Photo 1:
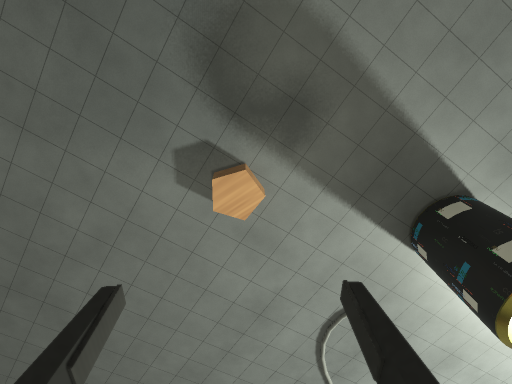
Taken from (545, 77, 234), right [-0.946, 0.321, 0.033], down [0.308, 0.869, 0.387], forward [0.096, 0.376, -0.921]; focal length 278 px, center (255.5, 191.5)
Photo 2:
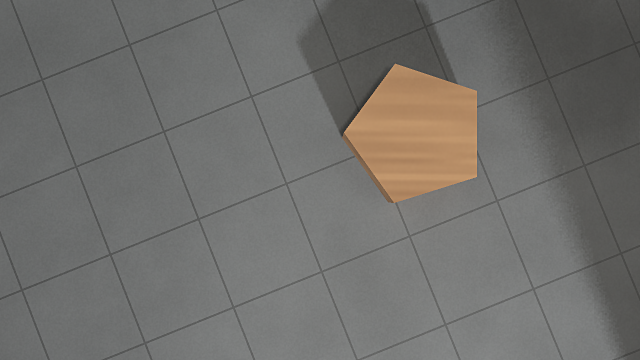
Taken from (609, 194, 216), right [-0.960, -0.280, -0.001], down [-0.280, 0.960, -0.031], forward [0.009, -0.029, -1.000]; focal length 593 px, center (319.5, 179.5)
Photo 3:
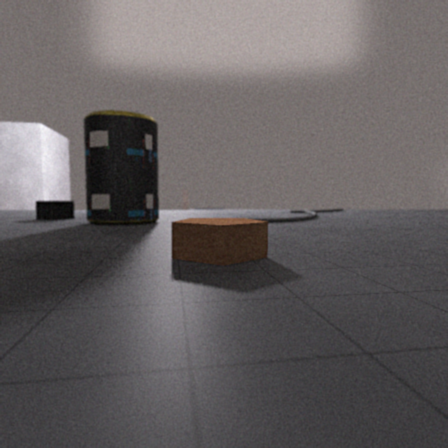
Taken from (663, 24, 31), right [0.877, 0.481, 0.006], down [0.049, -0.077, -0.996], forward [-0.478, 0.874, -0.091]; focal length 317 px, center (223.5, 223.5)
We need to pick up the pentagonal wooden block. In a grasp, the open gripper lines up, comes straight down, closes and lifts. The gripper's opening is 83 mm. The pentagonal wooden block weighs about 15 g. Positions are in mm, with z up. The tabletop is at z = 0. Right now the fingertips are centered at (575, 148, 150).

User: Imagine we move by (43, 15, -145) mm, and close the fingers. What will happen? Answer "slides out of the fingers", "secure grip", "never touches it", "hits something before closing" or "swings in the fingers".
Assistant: hits something before closing

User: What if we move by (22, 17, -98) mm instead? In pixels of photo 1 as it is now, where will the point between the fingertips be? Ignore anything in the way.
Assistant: (219, 221)

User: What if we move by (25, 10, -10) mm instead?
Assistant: (189, 308)

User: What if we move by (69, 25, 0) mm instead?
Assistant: (105, 375)

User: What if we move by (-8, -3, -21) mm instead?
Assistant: (250, 248)

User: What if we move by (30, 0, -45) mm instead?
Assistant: (185, 247)

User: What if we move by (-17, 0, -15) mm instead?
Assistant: (272, 256)

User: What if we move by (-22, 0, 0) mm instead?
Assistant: (287, 275)

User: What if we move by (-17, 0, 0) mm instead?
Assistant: (275, 279)
